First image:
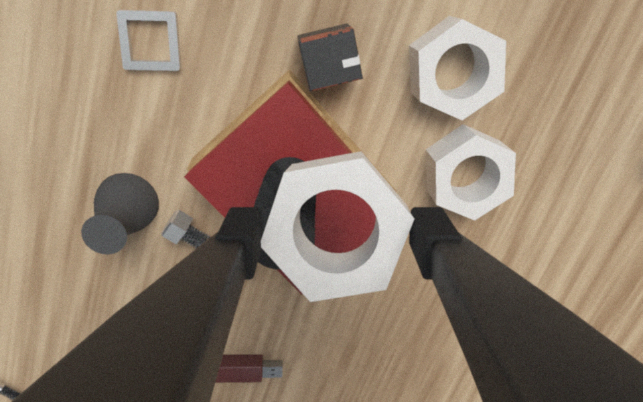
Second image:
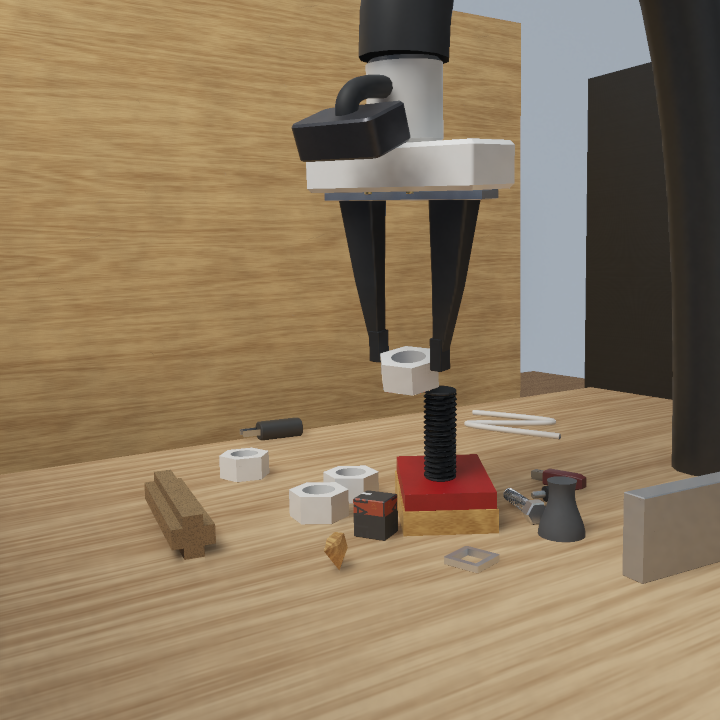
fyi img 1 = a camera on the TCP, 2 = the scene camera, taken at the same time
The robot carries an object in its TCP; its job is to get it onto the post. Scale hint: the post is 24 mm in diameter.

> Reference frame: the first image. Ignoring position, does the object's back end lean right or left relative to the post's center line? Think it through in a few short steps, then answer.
Leading end at (337, 216)
20 mm back along its center line: (335, 231)
If it were straight, that would be at (339, 242)
The difference has a component of 4.5 px left
At about 3.52 px/mm, that's 4.5 / 3.52 = 1.3 mm
Its back end leans asin(1.3 / 20) = 4° that way, so its leading end points right
Answer: Left
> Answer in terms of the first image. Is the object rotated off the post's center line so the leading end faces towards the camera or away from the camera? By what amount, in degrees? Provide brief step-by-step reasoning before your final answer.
Leading end at (337, 216)
20 mm back along its center line: (335, 231)
If it were straight, that would be at (339, 242)
The difference has a component of 9.7 px towards the camera
At about 3.24 px/mm, that's 9.7 / 3.24 = 3.0 mm
Its back end leans asin(3.0 / 20) = 9° that way, so its leading end points away from the camera
Answer: Away, 9°
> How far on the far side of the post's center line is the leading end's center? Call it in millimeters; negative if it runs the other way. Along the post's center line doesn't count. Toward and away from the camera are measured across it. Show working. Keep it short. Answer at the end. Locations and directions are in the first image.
The first image: leading end at (337, 216), post at (279, 239)
The second image: leading end at (410, 383), post at (440, 389)
Let g be the gap along the axis, d the offset away from the first image's camera, and s the offset to the right in the first image
s ≈ 18.5 mm
In the first image it looks -10.6 mm out along the axis: 0.41 g + 0.9 d - 0.12 s = -10.6
In the second image it looks 4.0 mm out along the axis: 0.97 g + 0.2 d + 0.15 s = 4.0
Solving: g = 3.5 mm, d = -10.9 mm
Answer: -10.9
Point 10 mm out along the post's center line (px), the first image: (277, 252)
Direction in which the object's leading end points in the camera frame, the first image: [0.05, -0.19, 0.98]
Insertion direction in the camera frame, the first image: [0.00, -0.34, 0.94]
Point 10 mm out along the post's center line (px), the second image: (440, 375)
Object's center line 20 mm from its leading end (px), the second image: (408, 357)
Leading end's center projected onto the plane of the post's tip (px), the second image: (410, 388)
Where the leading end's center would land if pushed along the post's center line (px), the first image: (337, 212)
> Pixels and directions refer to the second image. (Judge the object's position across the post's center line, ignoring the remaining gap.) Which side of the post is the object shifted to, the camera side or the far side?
The far side, 3.1 mm.
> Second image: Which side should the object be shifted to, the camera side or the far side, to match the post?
The camera side, 3.1 mm.
